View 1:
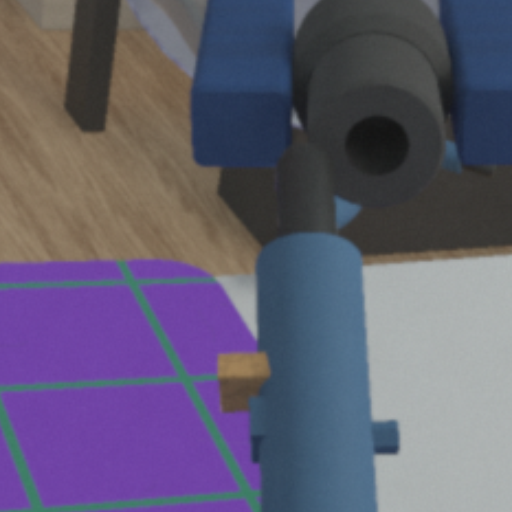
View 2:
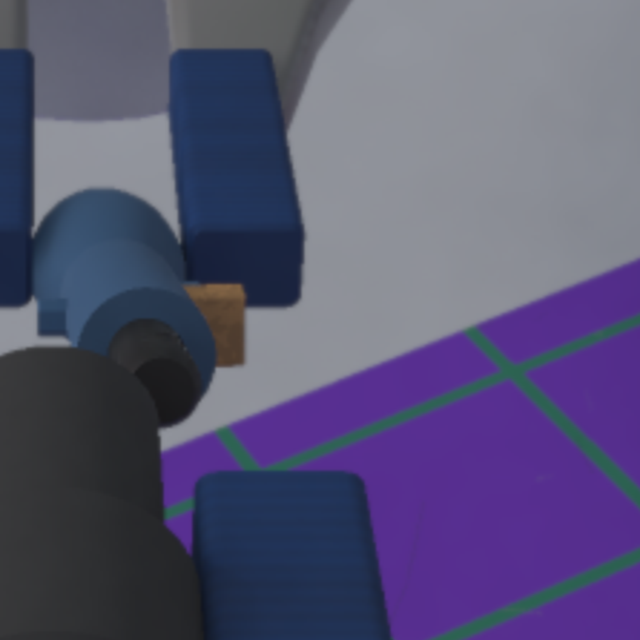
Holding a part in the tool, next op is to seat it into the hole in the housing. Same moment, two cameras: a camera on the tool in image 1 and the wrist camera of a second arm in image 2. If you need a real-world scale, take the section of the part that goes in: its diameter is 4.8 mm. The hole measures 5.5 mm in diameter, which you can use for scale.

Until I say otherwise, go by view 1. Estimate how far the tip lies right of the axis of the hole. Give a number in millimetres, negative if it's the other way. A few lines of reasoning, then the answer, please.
Tip at [304, 156], hole at [377, 145]
Gap along the axis ≈ 2.7 mm
Pushed straight in, it lands at [304, 144]
Its miss has a component of 72.5 px left
Scale that way ≈ 11.81 px/mm
Offset = 72.5 / 11.81 = 6.1 mm
Answer: -6.1
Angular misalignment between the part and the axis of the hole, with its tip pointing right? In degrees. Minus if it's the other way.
-1
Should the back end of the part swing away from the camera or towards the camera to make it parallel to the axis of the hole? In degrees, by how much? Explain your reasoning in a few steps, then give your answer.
If it were straight, the part would be seen about 23° from end-on
It's seen about 52° from end-on
Its back end leans 52 - 23 = 29° away from the camera, so its tip points towards the camera
Answer: 29° towards
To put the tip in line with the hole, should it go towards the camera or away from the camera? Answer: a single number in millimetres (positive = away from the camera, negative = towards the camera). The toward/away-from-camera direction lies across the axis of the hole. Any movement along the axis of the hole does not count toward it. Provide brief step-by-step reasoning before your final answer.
View 1: tip at [304, 156], hole at [377, 145]
View 2: tip at [161, 390], hole at [51, 425]
Let g be the gap along the axis, d the offset away from view 1's camera, and s the offset to the right in view 1
s ≈ -6.1 mm
In view 1 it looks 0.4 mm out along the axis: 0.38 g + 0.92 d + 0.05 s = 0.4
In view 2 it looks 1.9 mm out along the axis: 0.65 g - 0.76 d + 0.02 s = 1.9
Solving: g = 2.7 mm, d = -0.3 mm
Answer: 0.3
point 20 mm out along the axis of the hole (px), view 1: [385, 248]
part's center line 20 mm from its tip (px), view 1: [312, 361]
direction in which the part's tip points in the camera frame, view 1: [-0.04, -0.84, 0.54]
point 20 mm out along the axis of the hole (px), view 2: [51, 215]
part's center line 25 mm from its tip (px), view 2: [130, 321]
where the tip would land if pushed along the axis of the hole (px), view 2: [163, 422]
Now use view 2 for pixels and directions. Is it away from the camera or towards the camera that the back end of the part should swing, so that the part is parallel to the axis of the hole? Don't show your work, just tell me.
towards
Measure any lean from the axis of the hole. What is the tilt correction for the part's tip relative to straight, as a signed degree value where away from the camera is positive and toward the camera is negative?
+29°
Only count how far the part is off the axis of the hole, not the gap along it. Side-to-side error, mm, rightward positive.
6.2 mm
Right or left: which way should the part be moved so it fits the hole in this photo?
left
